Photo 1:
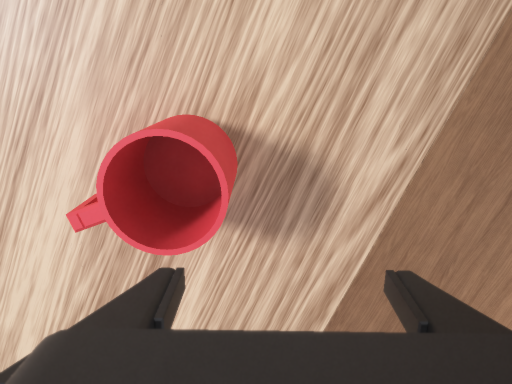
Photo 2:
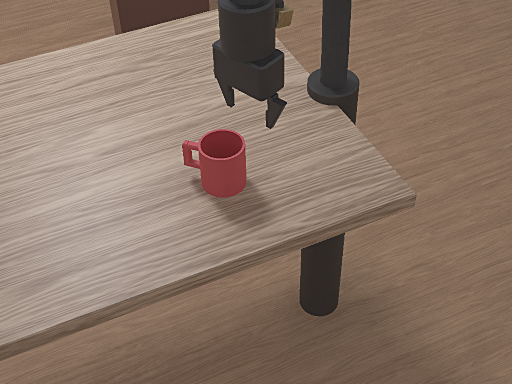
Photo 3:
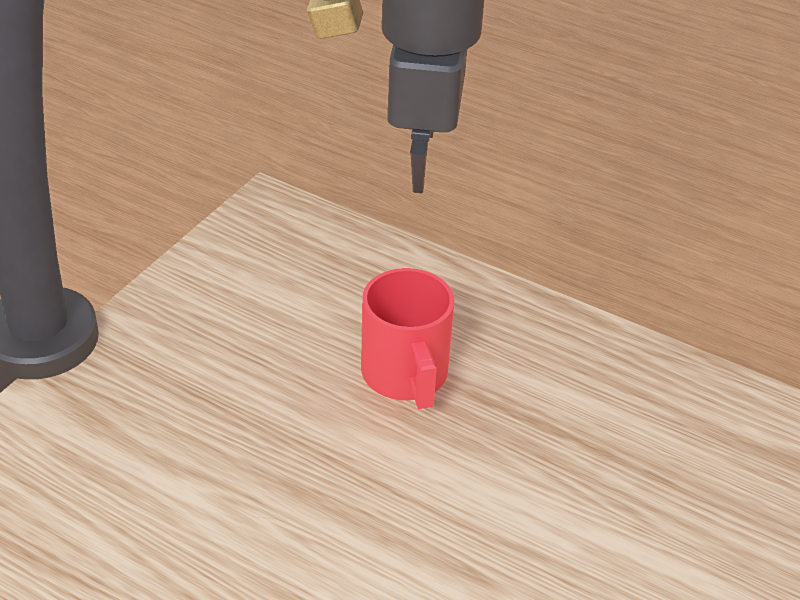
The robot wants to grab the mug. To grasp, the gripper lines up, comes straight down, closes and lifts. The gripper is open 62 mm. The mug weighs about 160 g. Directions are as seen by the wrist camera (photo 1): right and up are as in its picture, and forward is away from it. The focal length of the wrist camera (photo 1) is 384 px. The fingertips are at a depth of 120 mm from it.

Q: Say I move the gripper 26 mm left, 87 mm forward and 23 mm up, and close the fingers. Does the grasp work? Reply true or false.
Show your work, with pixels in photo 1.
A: Open fingertips: [167, 199] and [282, 200]
Their height above the table: 70 mm
Way in: clear.
The fingers overlap it by 6 mm from their tips.
Width at the pads: 4 mm
Once gripped, the pads press on it head-on.
Weight: about 160 g
Center of mass: [170, 178], 38 mm horizontally from the middle of where it's gripped
The pads can hold that.
Answer: true

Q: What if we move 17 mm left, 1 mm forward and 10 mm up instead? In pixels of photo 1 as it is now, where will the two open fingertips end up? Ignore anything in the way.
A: [132, 246] and [328, 249]

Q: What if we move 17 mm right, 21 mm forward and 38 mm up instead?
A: [241, 160] and [410, 161]

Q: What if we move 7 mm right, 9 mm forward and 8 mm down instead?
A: [209, 296] and [394, 298]

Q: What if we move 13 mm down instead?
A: [185, 319] and [384, 322]
